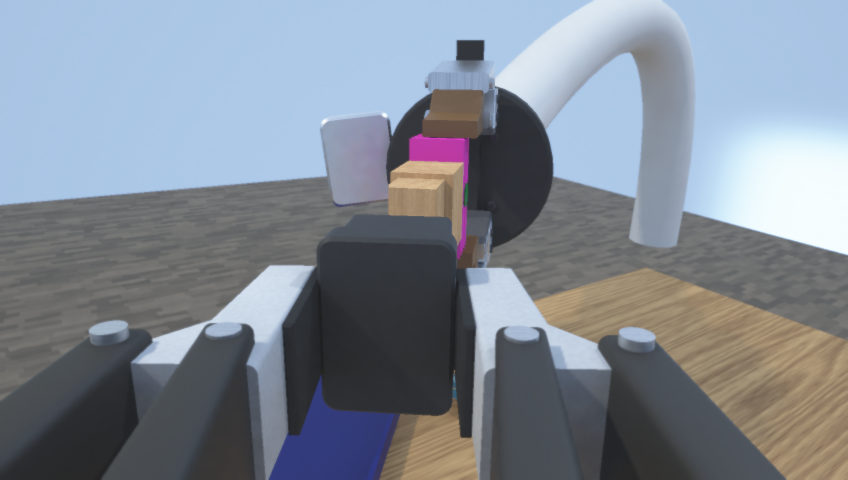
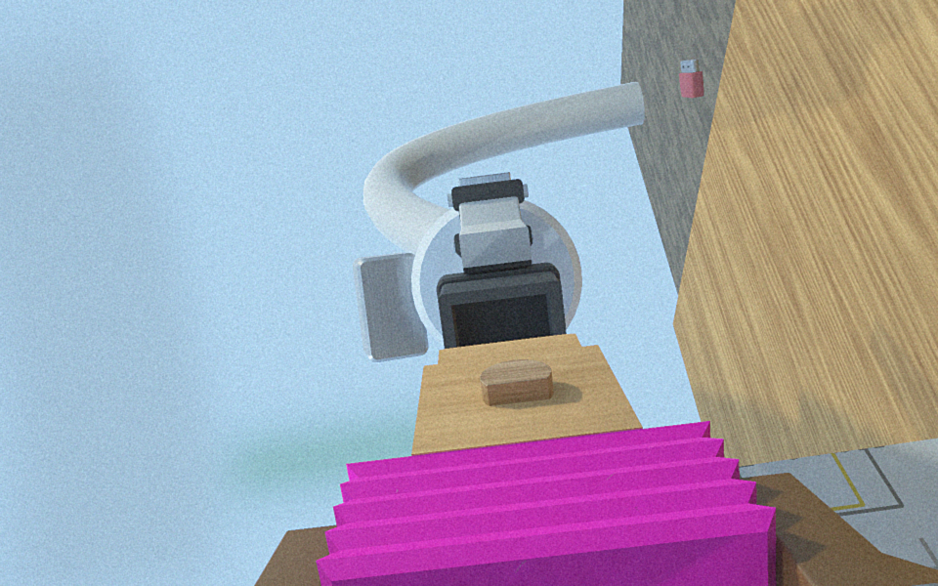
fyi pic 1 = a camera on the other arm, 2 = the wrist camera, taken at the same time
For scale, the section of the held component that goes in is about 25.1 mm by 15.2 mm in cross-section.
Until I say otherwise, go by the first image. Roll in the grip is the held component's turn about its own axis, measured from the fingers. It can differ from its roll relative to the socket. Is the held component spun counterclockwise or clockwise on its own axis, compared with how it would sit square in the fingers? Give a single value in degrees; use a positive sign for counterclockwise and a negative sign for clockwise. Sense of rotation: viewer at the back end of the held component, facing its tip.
0
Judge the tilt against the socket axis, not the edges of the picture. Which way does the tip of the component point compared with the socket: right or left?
Left
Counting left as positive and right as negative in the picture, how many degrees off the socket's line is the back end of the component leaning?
-6°
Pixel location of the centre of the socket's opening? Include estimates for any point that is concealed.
(401, 285)
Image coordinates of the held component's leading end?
(412, 227)
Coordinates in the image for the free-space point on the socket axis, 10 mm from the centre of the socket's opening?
(406, 270)
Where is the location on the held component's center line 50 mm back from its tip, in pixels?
(437, 196)
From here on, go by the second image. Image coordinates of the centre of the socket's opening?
(504, 328)
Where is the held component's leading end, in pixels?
(511, 377)
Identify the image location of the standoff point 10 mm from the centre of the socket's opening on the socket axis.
(505, 338)
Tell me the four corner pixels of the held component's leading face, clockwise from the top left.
(442, 349), (571, 333), (577, 404), (452, 419)
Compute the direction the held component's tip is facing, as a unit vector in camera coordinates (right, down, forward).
[-0.01, -0.28, 0.96]
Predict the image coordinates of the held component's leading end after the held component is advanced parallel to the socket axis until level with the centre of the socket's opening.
(501, 319)
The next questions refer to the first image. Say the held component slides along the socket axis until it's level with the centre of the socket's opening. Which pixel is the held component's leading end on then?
(389, 283)
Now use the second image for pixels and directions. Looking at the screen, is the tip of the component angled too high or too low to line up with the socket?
Too high
